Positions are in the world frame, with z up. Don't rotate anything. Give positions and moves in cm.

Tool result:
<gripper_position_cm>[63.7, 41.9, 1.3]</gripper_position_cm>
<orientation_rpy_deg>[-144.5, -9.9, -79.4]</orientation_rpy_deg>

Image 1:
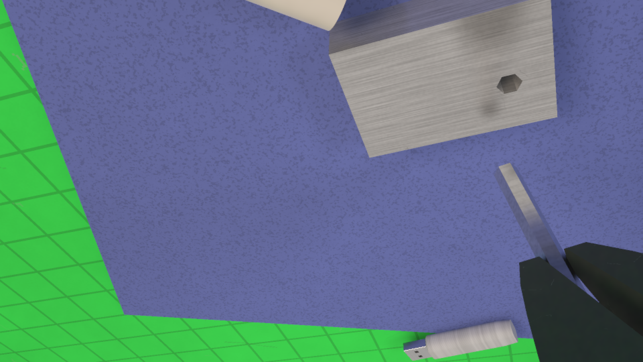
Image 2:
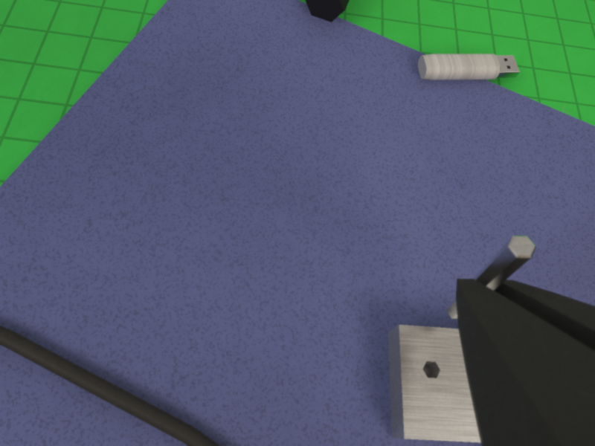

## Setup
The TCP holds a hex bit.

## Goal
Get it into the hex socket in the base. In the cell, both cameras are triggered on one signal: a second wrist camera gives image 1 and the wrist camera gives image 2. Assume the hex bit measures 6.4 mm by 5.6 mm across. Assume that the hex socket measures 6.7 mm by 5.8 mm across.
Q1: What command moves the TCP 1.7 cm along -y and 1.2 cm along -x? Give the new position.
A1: [62.5, 40.2, 1.3]
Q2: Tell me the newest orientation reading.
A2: [-144.5, -9.9, -79.4]
